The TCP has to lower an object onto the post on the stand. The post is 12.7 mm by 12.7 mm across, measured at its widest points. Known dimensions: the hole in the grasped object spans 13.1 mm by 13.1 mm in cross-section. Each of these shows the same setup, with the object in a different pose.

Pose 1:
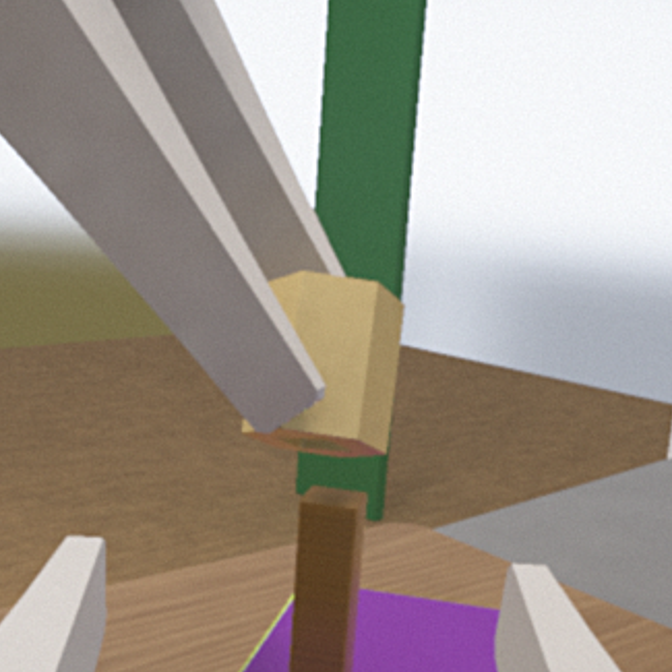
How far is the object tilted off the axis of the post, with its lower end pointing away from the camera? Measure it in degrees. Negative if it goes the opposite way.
-23

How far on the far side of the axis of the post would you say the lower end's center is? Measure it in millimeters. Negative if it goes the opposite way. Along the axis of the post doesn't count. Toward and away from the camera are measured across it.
1.0

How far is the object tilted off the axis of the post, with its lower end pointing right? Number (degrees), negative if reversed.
-4

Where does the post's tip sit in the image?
(333, 497)

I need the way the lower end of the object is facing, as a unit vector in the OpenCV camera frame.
[-0.13, 0.98, -0.15]

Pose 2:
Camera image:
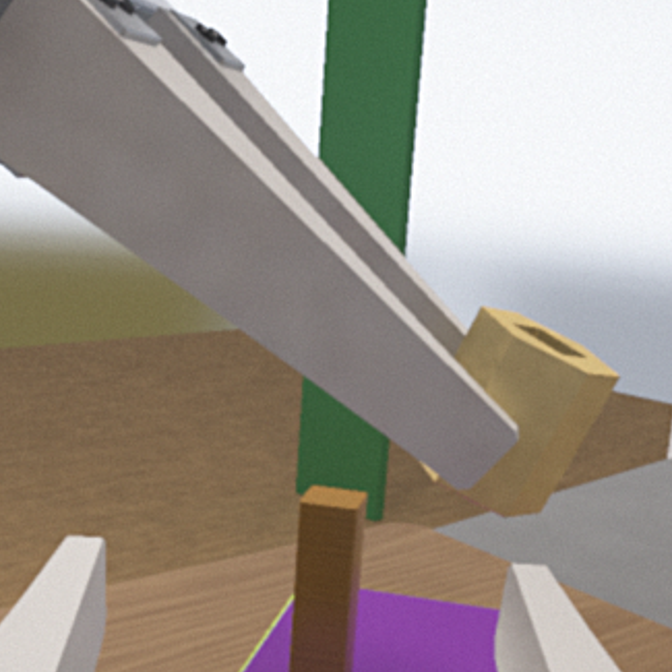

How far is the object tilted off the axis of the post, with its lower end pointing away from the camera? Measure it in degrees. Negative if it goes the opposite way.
4

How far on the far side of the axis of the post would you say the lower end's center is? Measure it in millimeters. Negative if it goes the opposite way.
-1.6

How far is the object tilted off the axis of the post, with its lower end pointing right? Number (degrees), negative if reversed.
-22

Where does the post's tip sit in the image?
(333, 497)

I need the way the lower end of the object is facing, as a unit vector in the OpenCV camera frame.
[-0.42, 0.85, 0.33]

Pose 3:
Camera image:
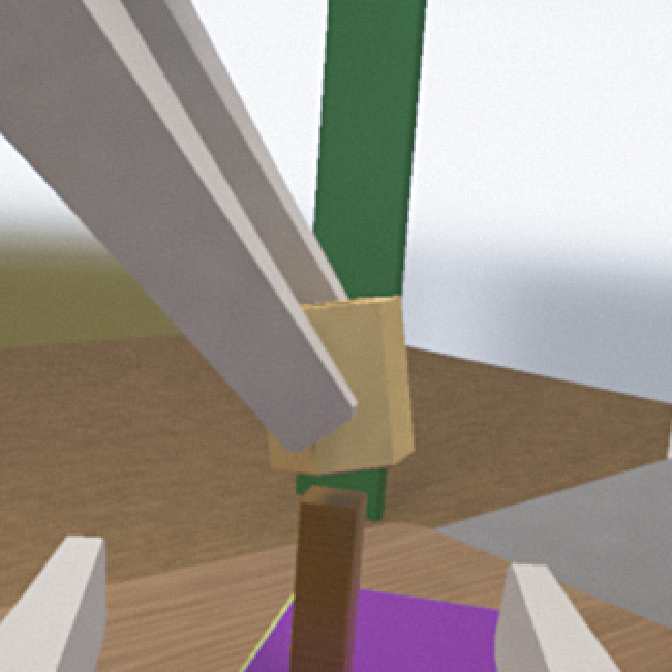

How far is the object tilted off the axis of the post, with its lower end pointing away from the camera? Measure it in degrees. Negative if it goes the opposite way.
-5

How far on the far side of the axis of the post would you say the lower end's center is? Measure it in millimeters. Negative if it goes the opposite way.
0.4

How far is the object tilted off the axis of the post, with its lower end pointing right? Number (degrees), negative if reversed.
10

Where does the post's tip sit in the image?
(333, 497)

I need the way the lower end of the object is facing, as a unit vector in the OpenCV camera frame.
[0.09, 0.98, 0.16]

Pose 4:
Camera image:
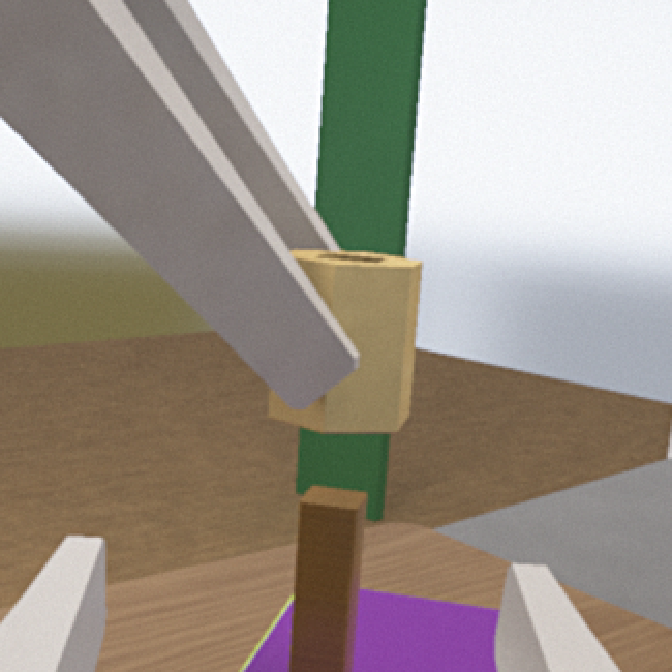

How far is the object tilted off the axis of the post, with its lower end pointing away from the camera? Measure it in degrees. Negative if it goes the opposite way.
0

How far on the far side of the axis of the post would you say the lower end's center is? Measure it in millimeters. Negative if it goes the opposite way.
0.0

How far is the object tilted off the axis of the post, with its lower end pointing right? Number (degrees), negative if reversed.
0

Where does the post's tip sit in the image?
(333, 497)

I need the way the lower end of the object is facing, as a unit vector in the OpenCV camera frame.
[-0.07, 0.96, 0.26]

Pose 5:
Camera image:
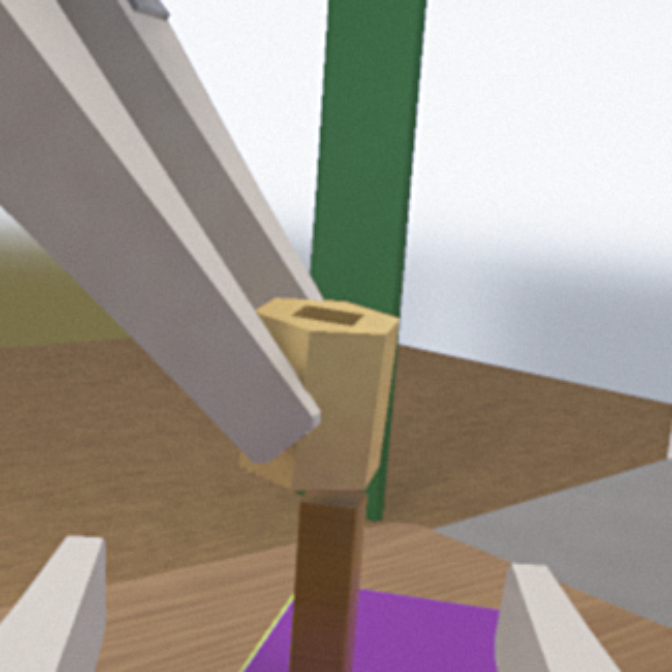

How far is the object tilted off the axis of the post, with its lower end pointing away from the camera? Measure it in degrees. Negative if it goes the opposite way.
4

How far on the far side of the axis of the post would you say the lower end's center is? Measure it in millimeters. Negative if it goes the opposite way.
0.9

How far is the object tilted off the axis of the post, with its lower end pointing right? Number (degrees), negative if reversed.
-3

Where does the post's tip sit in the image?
(333, 497)

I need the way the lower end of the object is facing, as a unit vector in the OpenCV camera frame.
[-0.12, 0.94, 0.33]

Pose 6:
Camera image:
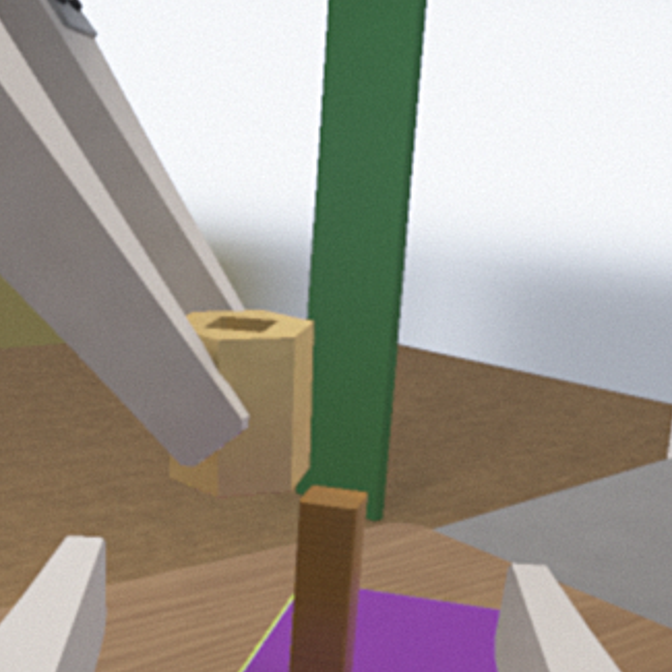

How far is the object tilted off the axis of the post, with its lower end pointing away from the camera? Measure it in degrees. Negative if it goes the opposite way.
3

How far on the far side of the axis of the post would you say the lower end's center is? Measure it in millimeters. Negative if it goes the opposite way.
6.1

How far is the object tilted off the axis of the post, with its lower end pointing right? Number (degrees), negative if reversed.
2

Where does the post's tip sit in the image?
(333, 497)

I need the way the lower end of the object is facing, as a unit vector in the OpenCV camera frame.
[-0.03, 0.95, 0.32]

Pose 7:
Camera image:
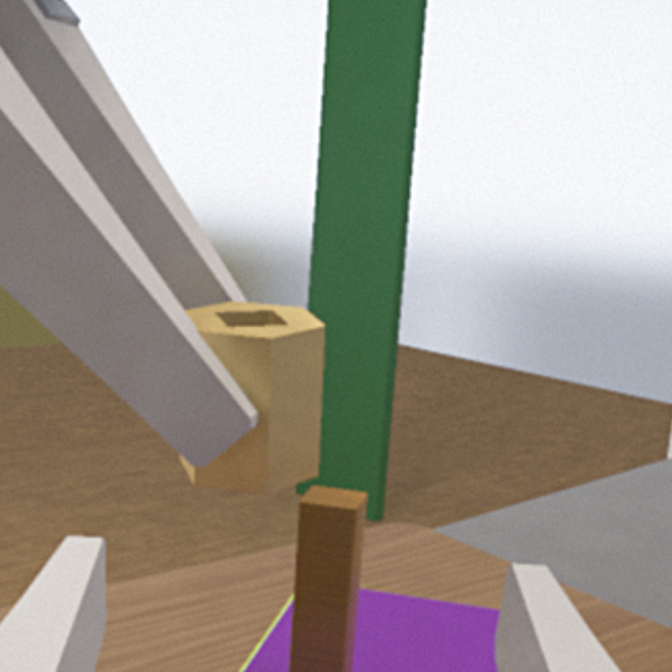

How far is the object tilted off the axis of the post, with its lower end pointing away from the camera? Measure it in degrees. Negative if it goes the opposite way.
6

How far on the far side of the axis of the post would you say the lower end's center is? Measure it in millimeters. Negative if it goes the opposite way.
4.9

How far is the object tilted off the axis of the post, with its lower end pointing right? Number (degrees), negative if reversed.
2

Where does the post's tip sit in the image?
(333, 497)

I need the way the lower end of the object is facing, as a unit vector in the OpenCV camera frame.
[-0.04, 0.94, 0.35]

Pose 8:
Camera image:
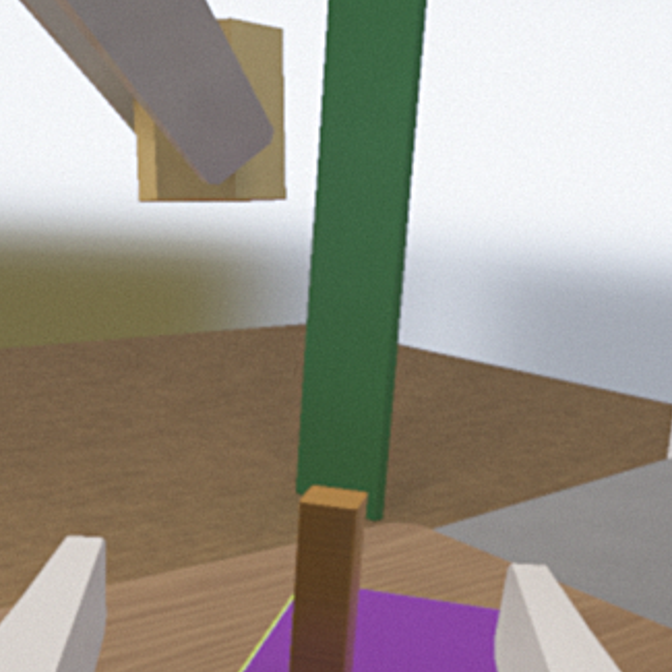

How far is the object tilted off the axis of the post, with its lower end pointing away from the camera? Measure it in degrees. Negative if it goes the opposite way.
-4

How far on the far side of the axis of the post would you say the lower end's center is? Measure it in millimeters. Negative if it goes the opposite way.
6.7

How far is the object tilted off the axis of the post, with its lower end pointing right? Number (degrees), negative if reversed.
5

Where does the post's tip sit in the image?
(333, 497)

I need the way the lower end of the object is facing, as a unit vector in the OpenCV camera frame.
[0.01, 0.98, 0.20]
